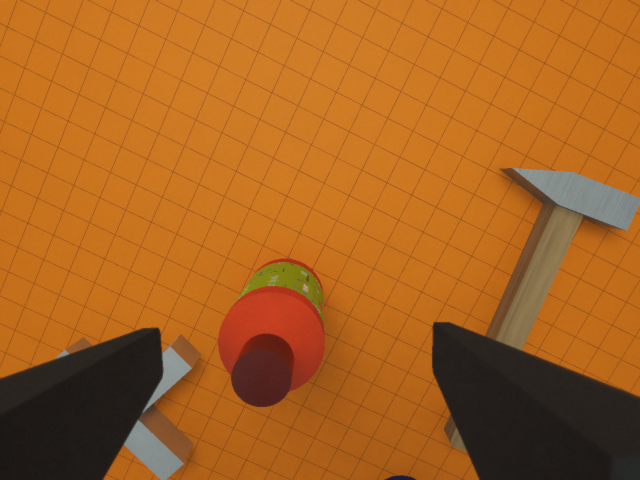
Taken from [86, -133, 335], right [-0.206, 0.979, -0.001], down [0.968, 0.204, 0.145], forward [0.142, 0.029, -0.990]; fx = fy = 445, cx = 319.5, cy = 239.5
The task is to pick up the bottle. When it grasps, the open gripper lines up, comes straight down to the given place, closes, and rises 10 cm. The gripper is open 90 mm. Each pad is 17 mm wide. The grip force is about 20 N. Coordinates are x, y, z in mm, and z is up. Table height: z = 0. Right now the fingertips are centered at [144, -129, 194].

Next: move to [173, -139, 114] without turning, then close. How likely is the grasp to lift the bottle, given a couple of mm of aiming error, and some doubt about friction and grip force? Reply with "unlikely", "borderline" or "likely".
likely
